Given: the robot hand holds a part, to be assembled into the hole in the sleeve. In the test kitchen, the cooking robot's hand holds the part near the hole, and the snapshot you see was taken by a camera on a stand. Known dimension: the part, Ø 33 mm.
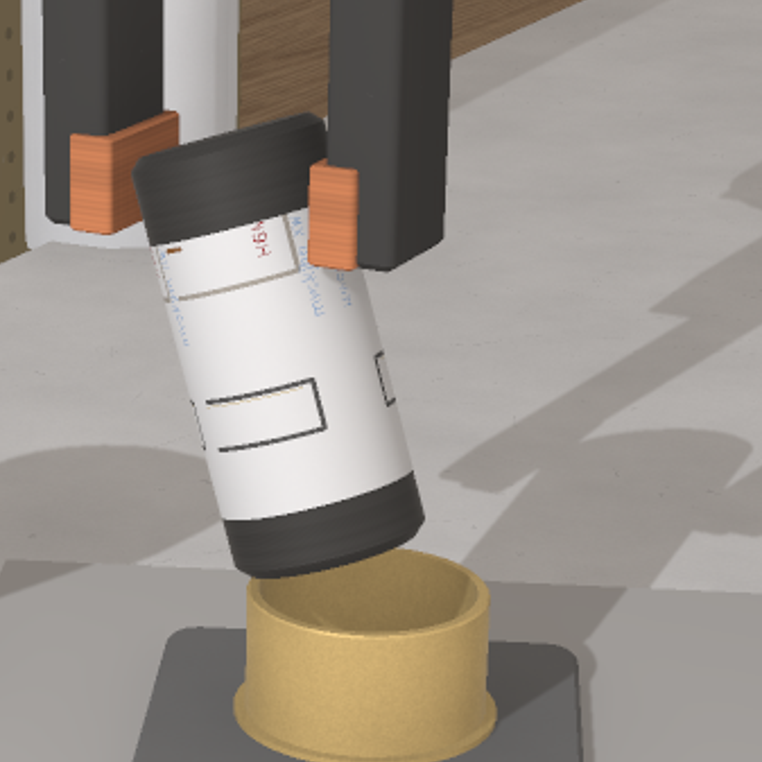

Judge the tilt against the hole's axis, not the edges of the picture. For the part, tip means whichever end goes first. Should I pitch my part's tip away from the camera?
Yes.
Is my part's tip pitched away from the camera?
No.
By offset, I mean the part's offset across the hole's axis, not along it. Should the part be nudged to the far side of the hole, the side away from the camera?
Yes
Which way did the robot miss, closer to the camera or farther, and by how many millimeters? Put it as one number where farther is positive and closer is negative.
-2.5 mm
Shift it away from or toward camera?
Away
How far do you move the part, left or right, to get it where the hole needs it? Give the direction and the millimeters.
6.1 mm right
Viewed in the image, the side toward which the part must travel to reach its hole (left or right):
Right
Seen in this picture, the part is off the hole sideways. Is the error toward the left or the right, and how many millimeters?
Toward the left, 6.1 mm
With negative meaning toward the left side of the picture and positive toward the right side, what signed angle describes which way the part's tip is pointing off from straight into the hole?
+16°
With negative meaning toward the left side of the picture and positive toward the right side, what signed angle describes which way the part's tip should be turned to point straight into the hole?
-16°
